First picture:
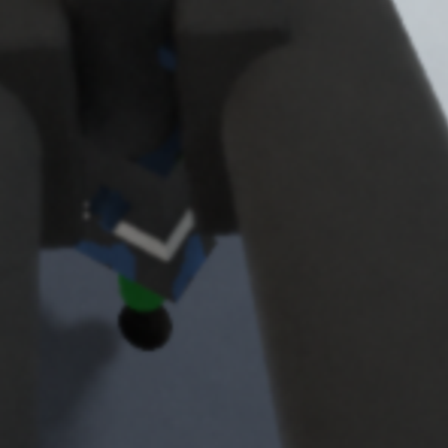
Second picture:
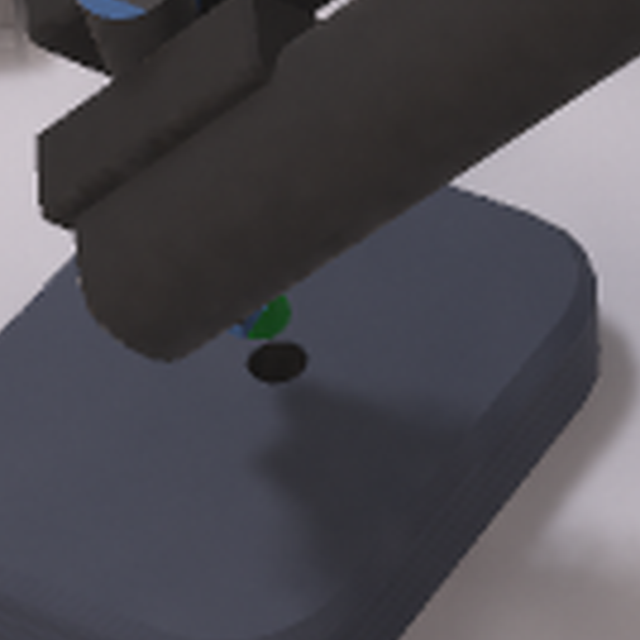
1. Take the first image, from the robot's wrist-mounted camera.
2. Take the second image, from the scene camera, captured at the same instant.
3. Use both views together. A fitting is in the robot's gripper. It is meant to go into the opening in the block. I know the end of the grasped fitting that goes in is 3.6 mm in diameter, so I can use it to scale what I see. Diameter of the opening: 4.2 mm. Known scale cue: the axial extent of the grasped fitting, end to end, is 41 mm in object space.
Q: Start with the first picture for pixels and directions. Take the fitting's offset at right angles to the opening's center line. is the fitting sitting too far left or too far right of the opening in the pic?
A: too far left

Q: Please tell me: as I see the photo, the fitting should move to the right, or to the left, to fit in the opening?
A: To the right

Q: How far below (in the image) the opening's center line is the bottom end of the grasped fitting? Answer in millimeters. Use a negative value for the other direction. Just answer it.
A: -0.4

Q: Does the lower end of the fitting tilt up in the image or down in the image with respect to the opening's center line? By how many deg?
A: Down, 7°

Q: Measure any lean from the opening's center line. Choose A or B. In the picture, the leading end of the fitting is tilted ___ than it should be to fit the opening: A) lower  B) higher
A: A

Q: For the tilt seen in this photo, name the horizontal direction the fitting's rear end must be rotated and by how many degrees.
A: Right, 16°
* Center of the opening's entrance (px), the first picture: (145, 324)
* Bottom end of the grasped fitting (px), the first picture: (144, 289)
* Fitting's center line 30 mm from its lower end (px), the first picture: (123, 53)
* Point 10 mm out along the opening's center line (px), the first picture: (179, 272)
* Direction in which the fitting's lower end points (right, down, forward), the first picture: [0.09, 0.66, 0.74]
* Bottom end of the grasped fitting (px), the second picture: (264, 317)
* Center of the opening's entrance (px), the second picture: (277, 362)
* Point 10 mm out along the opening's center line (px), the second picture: (264, 251)
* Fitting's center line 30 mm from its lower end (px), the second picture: (166, 73)
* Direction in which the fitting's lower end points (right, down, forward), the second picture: [0.12, 0.61, 0.78]
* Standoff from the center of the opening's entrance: 5.5 mm
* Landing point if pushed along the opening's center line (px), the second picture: (271, 377)
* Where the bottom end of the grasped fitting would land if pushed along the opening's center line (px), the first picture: (126, 317)
